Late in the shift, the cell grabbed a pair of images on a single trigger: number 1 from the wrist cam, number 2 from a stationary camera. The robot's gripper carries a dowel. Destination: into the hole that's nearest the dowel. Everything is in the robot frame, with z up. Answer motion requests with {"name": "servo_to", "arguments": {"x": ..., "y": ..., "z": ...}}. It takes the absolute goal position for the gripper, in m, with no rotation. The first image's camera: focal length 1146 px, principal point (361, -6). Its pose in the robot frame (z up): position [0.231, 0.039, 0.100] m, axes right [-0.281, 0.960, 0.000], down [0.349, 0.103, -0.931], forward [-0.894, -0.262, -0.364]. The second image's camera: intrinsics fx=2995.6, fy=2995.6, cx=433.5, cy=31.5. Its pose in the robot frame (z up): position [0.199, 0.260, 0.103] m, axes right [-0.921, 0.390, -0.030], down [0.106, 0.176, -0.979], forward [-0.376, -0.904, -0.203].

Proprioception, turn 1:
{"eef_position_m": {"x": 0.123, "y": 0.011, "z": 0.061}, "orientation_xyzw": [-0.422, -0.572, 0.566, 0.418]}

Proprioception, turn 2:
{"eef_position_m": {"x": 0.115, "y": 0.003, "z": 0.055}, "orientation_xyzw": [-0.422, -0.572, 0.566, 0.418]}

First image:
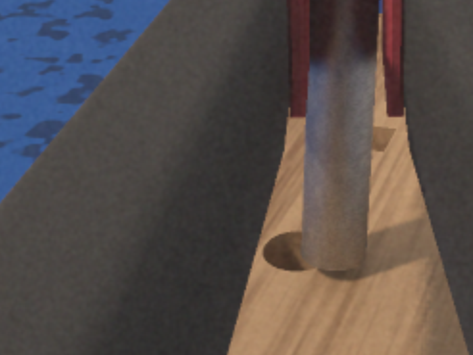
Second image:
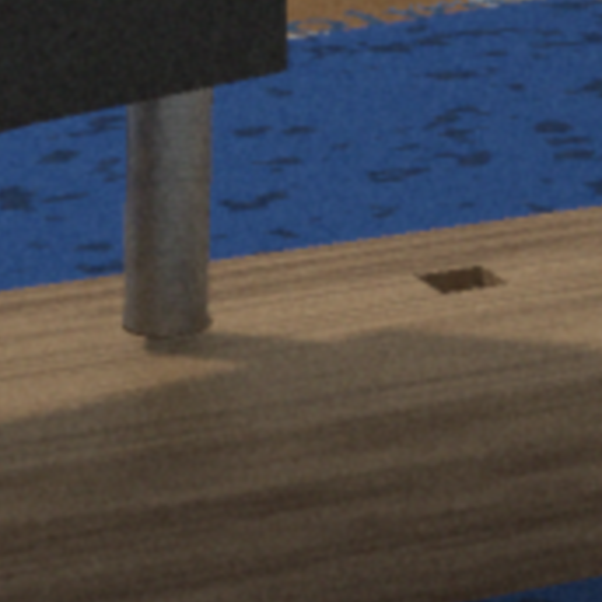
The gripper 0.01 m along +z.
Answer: {"name": "servo_to", "arguments": {"x": 0.115, "y": 0.003, "z": 0.065}}

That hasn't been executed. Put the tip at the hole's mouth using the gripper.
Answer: {"name": "servo_to", "arguments": {"x": 0.113, "y": -0.002, "z": 0.053}}
